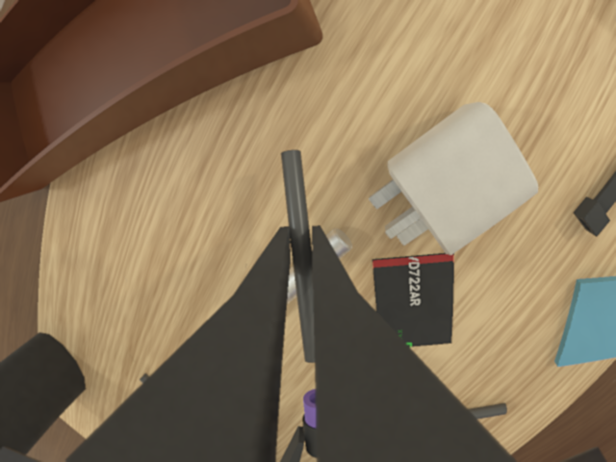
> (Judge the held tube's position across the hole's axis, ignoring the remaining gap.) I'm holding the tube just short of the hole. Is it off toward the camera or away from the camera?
It's off toward the camera.
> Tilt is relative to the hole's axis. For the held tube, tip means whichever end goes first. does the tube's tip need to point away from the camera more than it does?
yes
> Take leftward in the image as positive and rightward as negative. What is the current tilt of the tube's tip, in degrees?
-2°
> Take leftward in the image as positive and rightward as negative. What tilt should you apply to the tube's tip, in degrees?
2°
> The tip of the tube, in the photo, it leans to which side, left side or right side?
right
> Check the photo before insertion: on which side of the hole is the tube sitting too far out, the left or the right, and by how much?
The left, 1.0 mm
